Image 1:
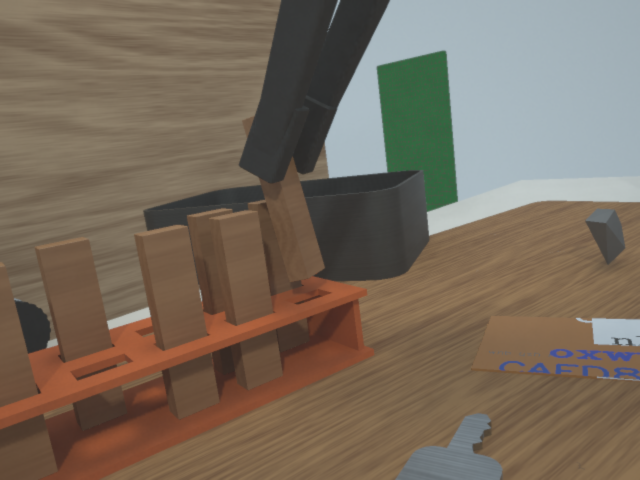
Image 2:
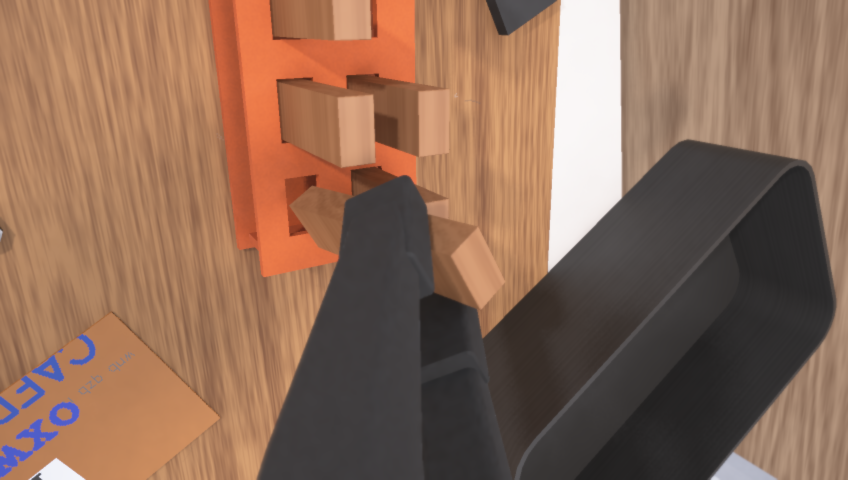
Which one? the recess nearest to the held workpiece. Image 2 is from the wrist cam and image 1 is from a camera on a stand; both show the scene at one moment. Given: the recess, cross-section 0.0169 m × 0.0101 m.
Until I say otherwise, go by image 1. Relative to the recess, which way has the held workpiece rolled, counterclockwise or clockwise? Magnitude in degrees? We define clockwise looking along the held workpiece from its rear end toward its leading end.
counterclockwise, 29°
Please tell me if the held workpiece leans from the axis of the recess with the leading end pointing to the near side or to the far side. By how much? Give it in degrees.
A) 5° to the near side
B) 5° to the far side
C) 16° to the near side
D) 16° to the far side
A
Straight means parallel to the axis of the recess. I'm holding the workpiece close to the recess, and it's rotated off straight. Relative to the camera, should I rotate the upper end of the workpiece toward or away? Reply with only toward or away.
toward
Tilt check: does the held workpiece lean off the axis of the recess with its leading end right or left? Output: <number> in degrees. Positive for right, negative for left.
8
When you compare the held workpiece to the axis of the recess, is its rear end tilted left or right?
left
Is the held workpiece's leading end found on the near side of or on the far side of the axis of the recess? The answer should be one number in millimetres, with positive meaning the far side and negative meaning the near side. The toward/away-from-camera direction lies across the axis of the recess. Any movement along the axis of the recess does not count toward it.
0.4
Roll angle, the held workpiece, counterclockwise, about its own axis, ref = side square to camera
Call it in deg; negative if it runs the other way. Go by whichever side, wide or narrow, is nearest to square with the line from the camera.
-29
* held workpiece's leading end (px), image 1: (307, 275)
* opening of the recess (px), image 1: (308, 296)
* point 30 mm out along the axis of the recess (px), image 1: (298, 222)
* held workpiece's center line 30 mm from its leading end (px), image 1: (286, 202)
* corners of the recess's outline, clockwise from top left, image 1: (283, 300), (317, 288), (332, 292), (297, 304)
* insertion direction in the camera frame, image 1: [0.13, 0.97, 0.20]
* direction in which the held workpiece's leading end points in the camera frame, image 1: [0.28, 0.95, 0.11]
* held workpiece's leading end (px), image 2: (315, 216)
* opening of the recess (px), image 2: (304, 205)
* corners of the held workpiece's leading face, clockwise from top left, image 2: (288, 205), (311, 185), (339, 227), (318, 247)
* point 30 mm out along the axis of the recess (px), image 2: (347, 235)
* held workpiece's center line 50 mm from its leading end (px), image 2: (434, 254)
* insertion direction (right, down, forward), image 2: [-0.51, -0.29, 0.81]
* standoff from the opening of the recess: 8.6 mm
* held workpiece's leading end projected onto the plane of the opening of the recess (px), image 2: (303, 209)
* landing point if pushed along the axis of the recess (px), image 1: (310, 295)
